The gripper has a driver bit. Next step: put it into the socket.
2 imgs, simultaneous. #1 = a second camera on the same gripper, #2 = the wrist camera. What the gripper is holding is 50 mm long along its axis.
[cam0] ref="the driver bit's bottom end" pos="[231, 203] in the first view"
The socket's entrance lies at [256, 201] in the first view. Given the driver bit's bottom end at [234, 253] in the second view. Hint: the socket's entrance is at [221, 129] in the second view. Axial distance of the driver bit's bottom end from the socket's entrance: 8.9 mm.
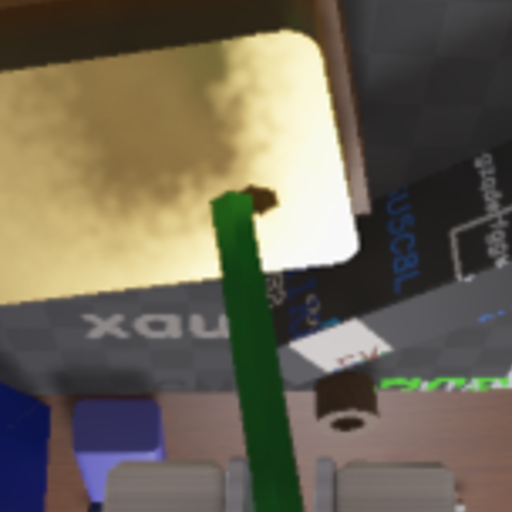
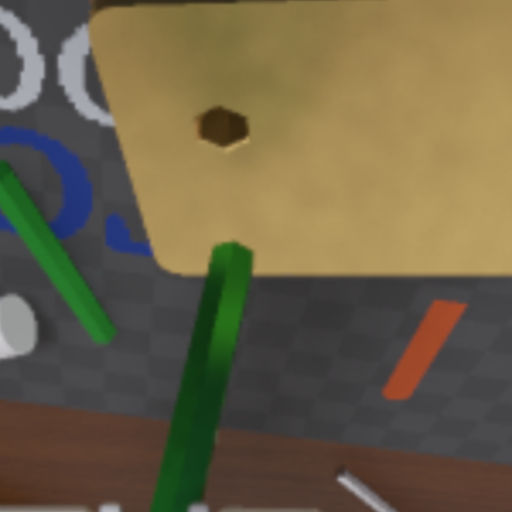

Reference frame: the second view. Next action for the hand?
Swing the driver bit's back end 6 degrees to the right, pivoting on its tip. Roll it 7 degrees anticlockwise, as seen from its back end. Move the driver bit 3 mm to the left and 11 mm nearer to the camera. Then slide it straight in.
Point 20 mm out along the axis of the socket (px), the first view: [261, 326]
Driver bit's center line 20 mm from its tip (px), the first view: [253, 342]
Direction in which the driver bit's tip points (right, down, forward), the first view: [-0.18, -0.90, 0.39]
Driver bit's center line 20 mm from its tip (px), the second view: [202, 395]
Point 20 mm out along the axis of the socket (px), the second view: [205, 272]
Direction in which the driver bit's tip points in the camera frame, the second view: [0.18, -0.91, 0.38]
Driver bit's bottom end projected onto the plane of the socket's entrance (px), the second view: [240, 195]
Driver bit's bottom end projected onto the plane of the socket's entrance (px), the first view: [229, 146]
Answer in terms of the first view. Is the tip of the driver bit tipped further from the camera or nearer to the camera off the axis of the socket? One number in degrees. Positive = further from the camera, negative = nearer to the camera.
1
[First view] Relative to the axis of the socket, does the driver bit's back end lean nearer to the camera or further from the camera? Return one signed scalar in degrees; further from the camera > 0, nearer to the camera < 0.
-1
